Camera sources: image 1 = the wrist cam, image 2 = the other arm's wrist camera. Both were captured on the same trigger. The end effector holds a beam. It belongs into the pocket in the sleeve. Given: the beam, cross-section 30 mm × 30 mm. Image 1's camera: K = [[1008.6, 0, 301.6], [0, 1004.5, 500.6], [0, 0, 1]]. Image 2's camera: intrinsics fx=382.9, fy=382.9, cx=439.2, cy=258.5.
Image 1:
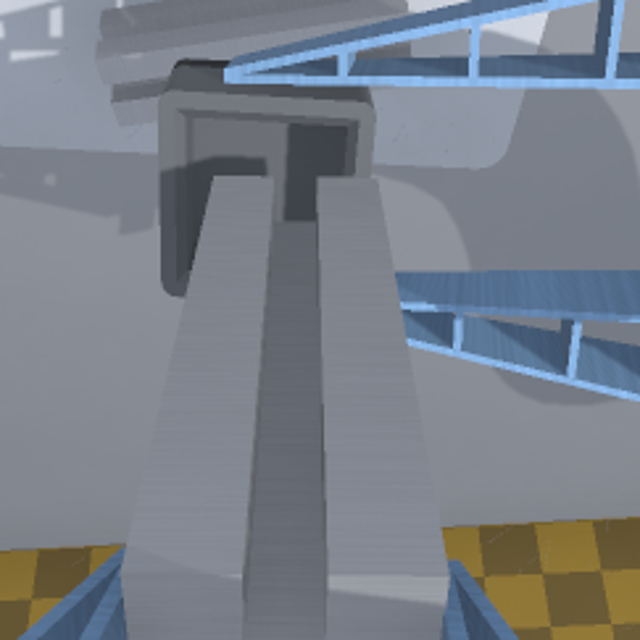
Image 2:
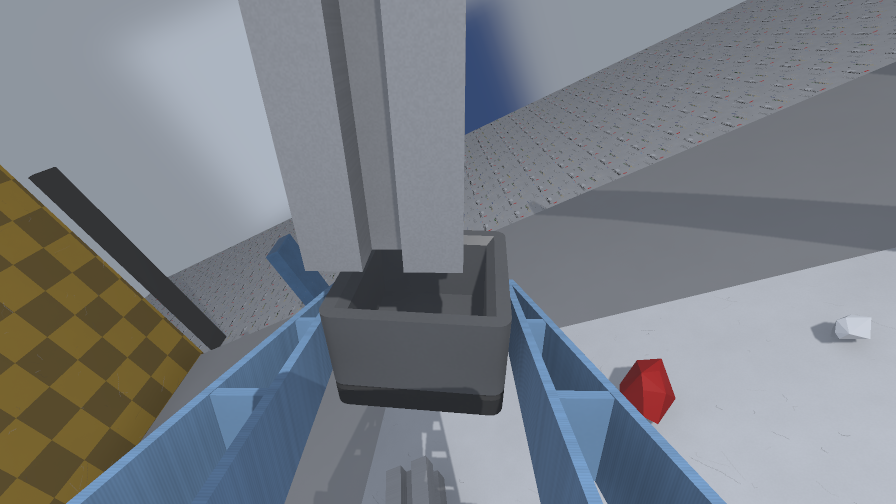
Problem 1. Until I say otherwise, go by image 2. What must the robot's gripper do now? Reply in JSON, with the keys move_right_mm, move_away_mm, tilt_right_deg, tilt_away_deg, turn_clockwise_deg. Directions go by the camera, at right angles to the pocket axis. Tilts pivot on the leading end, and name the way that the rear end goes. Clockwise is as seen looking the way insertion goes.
{"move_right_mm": 6.3, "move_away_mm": 5.3, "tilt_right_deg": 0, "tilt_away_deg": -1, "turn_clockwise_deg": 3}
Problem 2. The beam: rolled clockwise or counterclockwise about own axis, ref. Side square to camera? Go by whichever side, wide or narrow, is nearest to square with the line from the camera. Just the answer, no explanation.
Clockwise
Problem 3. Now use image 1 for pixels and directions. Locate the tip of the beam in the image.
(295, 254)
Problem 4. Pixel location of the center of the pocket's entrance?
(263, 204)
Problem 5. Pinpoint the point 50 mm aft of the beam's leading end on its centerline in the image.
(292, 379)
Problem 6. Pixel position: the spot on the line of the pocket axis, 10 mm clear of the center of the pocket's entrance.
(262, 222)
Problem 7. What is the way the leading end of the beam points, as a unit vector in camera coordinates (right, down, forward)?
[0.00, -0.58, 0.81]
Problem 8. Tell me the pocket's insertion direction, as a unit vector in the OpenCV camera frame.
[-0.01, -0.57, 0.82]
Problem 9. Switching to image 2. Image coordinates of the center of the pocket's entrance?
(424, 267)
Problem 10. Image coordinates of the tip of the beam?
(395, 234)
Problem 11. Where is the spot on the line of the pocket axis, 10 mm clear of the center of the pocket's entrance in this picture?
(423, 231)
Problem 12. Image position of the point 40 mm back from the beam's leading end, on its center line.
(375, 21)
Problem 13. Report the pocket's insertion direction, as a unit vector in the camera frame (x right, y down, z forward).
[0.02, 0.85, 0.53]
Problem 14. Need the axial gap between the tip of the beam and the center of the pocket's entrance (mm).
12.6 mm
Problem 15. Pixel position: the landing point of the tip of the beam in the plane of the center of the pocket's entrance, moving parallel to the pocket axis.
(399, 281)
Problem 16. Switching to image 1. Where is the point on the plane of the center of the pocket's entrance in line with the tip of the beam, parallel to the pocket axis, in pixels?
(295, 231)
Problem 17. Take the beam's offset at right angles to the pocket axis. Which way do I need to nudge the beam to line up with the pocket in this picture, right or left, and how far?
Left, 6.5 mm
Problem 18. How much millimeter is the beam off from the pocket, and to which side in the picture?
6.5 mm to the right
